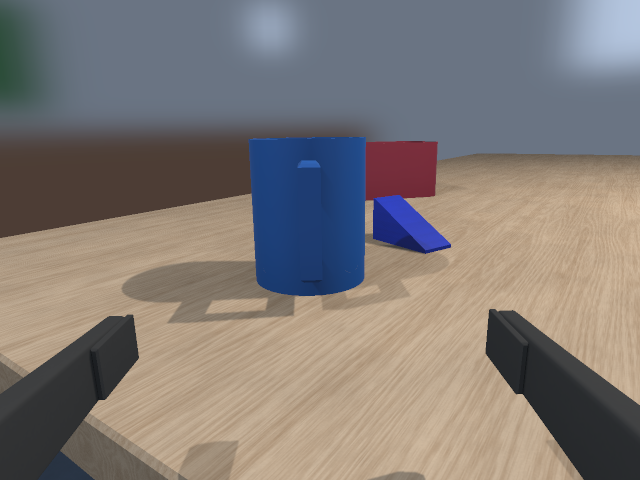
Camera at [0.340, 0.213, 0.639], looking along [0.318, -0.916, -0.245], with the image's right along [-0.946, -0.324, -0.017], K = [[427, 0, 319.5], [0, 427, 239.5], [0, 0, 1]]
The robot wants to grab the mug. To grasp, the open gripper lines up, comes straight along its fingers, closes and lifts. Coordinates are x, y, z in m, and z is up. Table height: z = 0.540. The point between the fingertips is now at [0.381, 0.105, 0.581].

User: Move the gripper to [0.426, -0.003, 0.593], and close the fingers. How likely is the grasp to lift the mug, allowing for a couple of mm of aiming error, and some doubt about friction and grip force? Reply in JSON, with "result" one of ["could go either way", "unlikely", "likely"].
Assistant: {"result": "likely"}

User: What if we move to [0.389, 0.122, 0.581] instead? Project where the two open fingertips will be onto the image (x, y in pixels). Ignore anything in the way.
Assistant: [64, 361] and [455, 355]

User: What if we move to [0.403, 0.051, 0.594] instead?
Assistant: [180, 244] and [426, 240]

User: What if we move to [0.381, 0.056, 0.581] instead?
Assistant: [224, 281] and [482, 277]

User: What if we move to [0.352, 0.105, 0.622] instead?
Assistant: [209, 204] and [621, 197]
